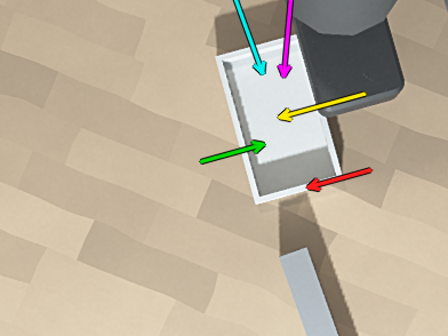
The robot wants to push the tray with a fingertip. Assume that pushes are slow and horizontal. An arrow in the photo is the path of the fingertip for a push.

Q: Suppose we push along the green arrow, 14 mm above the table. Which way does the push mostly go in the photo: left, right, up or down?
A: right

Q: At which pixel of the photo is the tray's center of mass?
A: (279, 119)

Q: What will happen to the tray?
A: It slides, and turns counterclockwise by about 10° (seen from above).
